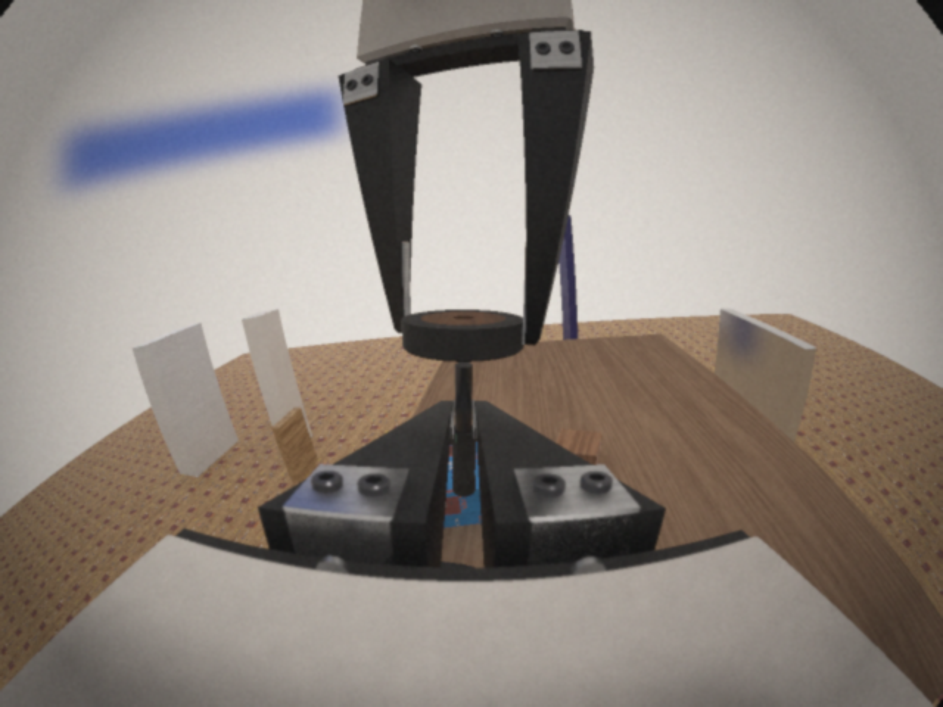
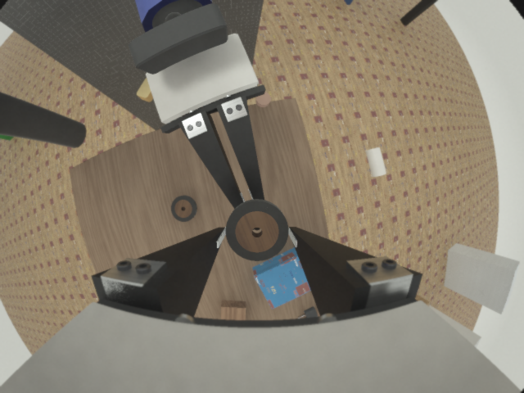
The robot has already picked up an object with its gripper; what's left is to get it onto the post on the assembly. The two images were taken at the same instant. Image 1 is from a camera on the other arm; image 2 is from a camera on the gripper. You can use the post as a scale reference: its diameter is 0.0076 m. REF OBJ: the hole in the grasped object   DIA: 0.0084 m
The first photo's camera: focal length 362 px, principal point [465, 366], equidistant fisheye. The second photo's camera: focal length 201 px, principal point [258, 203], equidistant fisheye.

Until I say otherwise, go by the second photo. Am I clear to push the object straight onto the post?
Yes. It's lined up and straight, so push it straight on.
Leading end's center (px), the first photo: [463, 345]
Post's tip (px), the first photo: [463, 364]
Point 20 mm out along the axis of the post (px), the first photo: [463, 317]
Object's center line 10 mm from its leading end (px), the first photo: [463, 321]
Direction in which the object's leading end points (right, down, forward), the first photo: [0.00, 0.96, 0.29]
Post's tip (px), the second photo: [256, 226]
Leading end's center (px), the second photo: [257, 228]
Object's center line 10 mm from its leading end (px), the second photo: [257, 231]
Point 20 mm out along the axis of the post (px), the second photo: [256, 232]
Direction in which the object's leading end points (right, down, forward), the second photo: [-0.01, -0.17, 0.99]
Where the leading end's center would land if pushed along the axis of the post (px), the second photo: [257, 225]
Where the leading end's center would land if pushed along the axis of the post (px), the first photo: [463, 365]
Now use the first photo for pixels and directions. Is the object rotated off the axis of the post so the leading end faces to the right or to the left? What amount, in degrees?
Left, 0.2°
